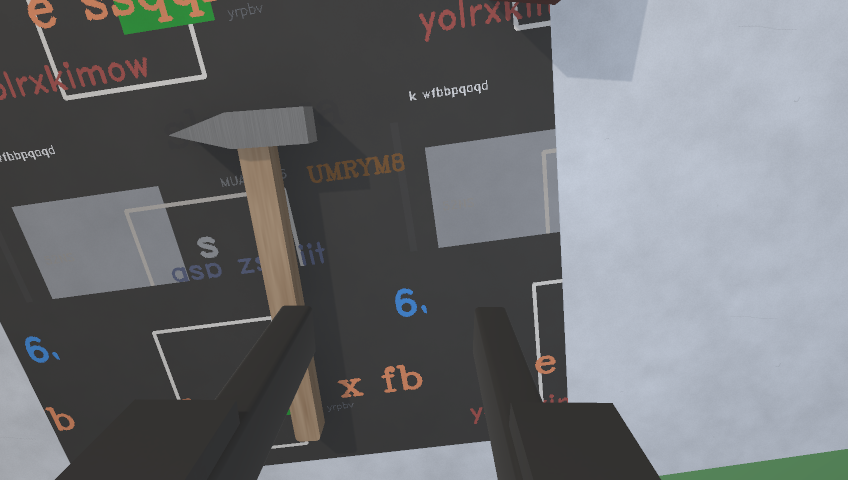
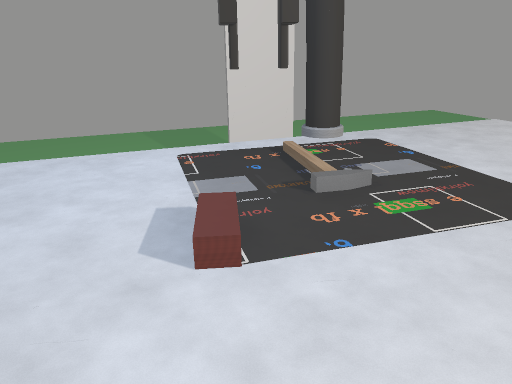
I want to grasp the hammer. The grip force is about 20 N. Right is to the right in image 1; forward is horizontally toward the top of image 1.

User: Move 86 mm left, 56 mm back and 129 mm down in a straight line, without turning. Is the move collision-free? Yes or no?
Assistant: Yes
